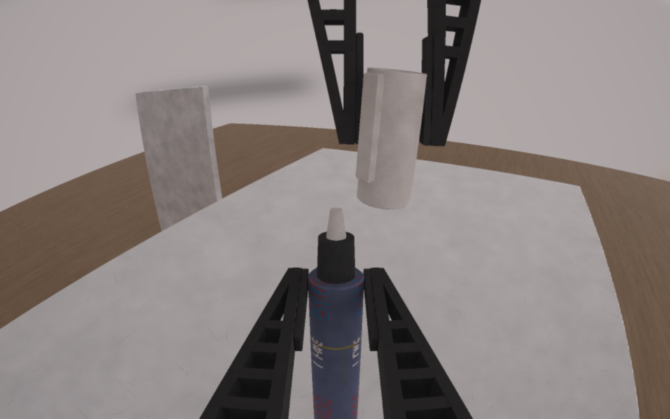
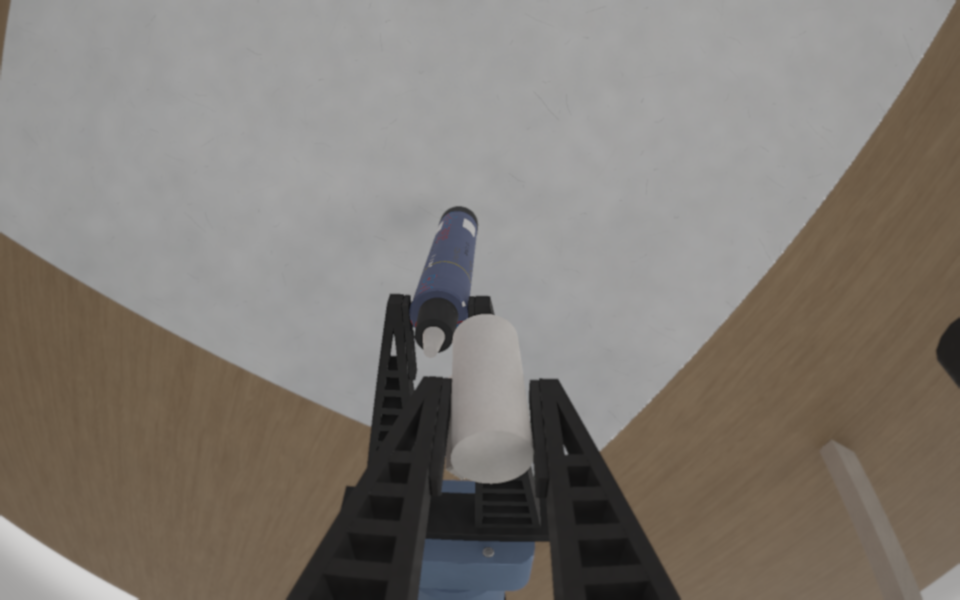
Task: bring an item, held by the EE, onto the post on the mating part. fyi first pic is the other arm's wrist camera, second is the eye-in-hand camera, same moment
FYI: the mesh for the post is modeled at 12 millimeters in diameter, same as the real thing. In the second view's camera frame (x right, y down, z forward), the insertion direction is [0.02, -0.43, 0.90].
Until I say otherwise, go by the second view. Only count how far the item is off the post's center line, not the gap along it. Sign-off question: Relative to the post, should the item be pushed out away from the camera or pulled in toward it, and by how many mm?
Out away from the camera, 6.7 mm
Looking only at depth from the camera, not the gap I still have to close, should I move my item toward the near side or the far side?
Toward the far side.
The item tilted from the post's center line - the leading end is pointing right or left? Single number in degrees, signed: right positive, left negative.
-4
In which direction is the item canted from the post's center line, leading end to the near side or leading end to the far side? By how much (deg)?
Near side, 8°
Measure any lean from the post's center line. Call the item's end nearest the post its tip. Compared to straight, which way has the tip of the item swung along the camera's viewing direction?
Toward the camera
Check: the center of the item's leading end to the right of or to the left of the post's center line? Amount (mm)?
Right, 13.5 mm
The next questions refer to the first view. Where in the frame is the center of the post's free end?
(336, 209)
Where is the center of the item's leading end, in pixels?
(383, 198)
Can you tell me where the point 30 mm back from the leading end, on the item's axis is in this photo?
(394, 99)
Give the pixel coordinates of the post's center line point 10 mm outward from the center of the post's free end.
(336, 175)
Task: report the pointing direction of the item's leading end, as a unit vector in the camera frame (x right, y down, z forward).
[-0.06, 0.90, 0.43]
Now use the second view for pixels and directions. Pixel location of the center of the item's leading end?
(485, 340)
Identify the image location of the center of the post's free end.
(430, 352)
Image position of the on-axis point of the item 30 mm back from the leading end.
(490, 428)
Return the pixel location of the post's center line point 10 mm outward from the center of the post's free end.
(425, 372)
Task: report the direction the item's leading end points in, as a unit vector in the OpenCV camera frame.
[-0.03, -0.56, 0.83]
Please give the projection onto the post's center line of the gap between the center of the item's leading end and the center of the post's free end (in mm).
2.0 mm
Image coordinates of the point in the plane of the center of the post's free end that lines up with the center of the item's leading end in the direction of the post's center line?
(485, 336)
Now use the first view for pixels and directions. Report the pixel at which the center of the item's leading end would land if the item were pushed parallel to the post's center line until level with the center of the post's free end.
(383, 204)
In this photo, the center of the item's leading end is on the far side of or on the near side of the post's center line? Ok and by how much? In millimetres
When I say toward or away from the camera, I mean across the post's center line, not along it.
Far side, 6.0 mm
